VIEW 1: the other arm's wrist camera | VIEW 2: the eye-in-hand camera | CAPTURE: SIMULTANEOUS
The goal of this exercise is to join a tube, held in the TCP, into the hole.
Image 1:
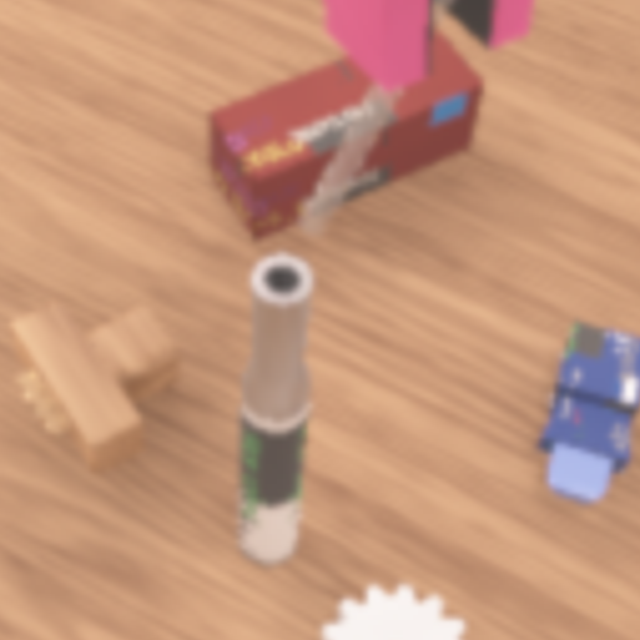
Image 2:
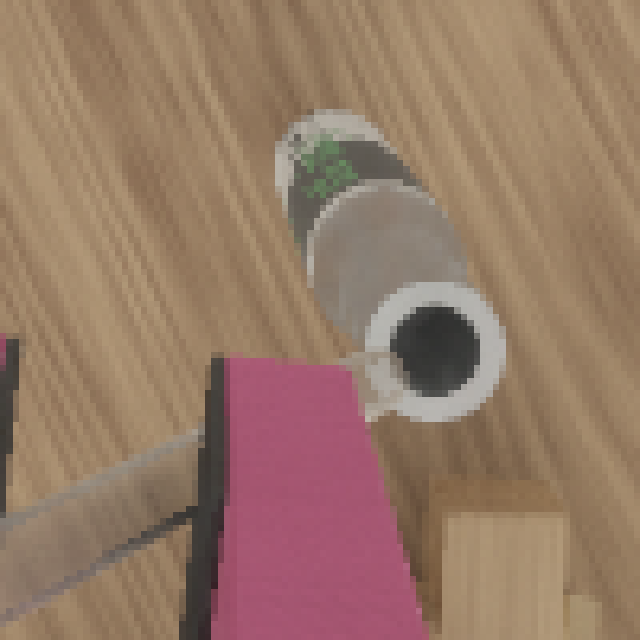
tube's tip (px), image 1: [312, 225]
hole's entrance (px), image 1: [282, 279]
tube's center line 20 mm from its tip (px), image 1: [352, 152]
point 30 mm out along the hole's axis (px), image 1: [287, 187]
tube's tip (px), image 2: [376, 379]
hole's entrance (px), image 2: [434, 351]
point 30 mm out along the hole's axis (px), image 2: [480, 432]
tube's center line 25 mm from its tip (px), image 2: [276, 431]
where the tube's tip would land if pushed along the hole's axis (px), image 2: [362, 344]
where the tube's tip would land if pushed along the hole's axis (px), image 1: [308, 267]

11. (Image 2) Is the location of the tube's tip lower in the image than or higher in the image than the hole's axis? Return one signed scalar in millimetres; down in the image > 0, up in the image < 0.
-0.6

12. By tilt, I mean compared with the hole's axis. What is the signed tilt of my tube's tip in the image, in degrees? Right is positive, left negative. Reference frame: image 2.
22°

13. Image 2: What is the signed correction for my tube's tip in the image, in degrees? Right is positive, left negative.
-22°

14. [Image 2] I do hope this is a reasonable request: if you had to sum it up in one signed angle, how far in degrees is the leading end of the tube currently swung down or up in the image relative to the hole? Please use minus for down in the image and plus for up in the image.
-3°
